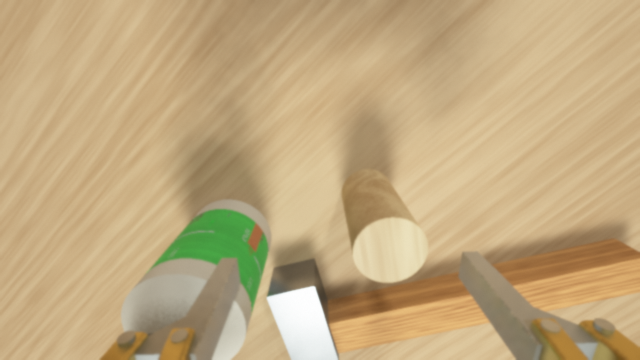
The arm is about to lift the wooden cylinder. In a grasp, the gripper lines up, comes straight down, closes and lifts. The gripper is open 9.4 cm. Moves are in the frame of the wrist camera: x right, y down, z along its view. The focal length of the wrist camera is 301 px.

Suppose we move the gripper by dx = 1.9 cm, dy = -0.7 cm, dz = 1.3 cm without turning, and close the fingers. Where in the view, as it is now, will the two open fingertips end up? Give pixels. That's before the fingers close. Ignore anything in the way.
[286, 247] and [488, 242]

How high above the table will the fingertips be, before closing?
6.4 cm

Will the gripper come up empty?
No.

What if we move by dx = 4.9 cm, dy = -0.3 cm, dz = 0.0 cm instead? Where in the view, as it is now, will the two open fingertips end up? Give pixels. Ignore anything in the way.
[354, 263] and [575, 257]

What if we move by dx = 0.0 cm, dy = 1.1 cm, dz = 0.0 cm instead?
[238, 295] and [460, 289]

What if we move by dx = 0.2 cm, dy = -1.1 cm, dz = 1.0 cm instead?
[248, 239] and [453, 233]
